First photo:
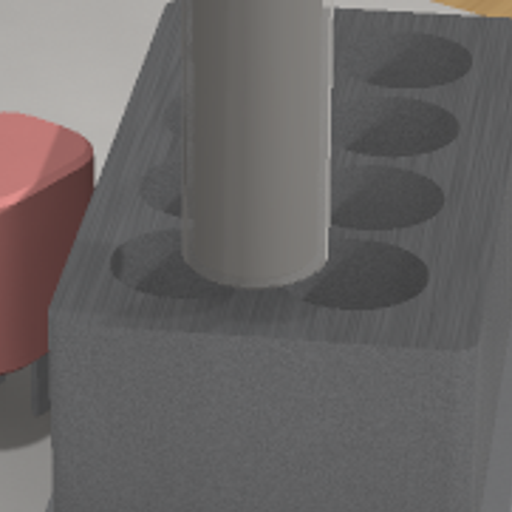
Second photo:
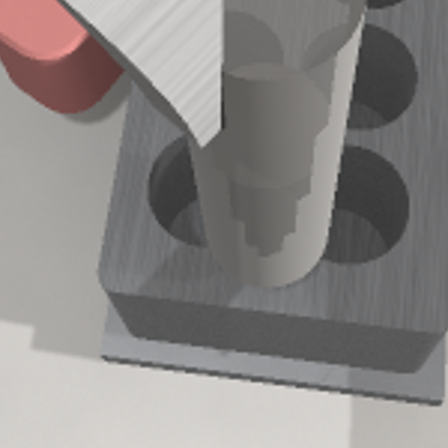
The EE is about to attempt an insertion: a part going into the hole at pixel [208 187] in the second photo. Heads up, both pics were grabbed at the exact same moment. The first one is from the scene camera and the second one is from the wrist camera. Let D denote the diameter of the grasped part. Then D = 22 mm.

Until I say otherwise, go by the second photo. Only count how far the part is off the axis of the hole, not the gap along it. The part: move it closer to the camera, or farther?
Farther

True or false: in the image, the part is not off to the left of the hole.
True
